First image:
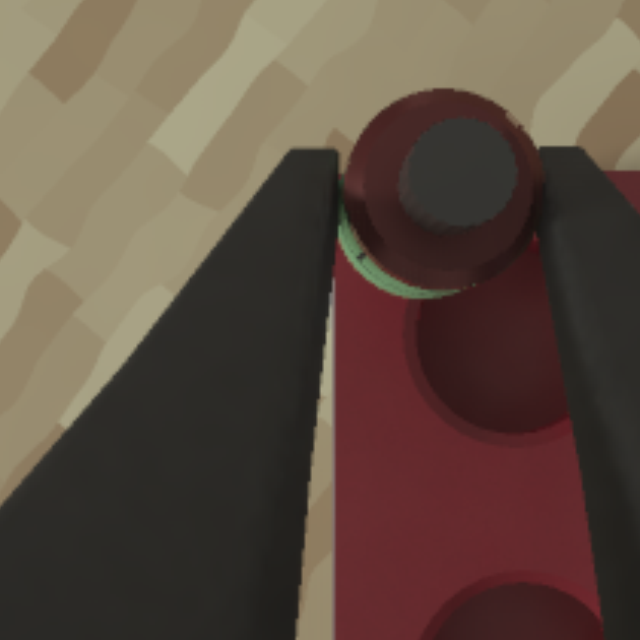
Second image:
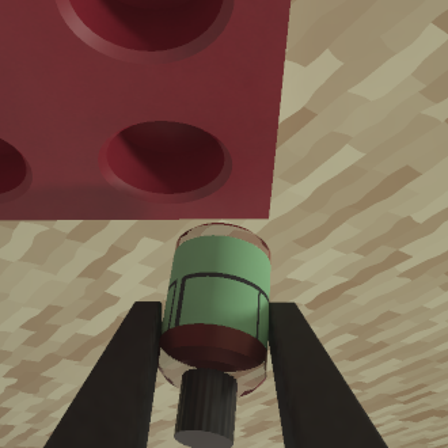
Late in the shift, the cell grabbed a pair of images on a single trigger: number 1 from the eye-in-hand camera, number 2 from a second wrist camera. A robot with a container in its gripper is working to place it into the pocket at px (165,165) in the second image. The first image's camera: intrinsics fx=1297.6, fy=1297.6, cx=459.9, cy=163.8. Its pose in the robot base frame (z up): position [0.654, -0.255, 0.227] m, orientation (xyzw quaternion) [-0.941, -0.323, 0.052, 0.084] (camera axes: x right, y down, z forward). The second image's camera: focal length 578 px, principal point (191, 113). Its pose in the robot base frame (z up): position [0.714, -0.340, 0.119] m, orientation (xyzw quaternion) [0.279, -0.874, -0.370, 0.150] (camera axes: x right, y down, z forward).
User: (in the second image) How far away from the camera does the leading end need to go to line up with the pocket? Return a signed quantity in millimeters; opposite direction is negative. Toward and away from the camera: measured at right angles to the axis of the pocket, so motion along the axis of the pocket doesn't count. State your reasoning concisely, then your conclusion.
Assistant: Leading end at (223, 245), pocket at (165, 165)
Gap along the axis ≈ 13.5 mm
Pushed straight in, it lands at (222, 201)
Its miss has a component of 34.7 px farther from the camera
Scale that way ≈ 2.25 px/mm
Offset = 34.7 / 2.25 = 15.4 mm
Answer: -15.4
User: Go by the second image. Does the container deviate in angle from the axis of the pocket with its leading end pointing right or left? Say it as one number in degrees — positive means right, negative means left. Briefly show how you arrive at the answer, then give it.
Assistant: Leading end at (223, 245)
30 mm back along its center line: (211, 362)
If it were straight, that would be at (225, 366)
The difference has a component of 14.6 px left
At about 4.53 px/mm, that's 14.6 / 4.53 = 3.2 mm
Its back end leans asin(3.2 / 30) = 6° that way, so its leading end points right
Answer: +6
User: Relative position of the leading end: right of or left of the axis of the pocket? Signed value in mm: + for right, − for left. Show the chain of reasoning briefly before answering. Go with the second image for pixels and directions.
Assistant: Leading end at (223, 245), pocket at (165, 165)
Gap along the axis ≈ 13.5 mm
Pushed straight in, it lands at (222, 201)
Its miss has a component of 58.2 px right
Scale that way ≈ 3.8 px/mm
Offset = 58.2 / 3.8 = 15.3 mm
Answer: +15.3
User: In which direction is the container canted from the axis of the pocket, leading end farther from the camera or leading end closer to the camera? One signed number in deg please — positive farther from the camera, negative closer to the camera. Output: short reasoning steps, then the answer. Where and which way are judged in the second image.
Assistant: If it were straight, the container would be seen about 60° from end-on
It's seen about 57° from end-on
Its back end leans 60 - 57 = 3° closer to the camera, so its leading end points farther from the camera
Answer: +3
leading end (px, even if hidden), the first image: (418, 215)
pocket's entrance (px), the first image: (514, 333)
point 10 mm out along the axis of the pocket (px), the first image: (520, 328)
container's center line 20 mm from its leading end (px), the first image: (434, 199)
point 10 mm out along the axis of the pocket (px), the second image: (163, 198)
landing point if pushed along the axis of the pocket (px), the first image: (417, 228)
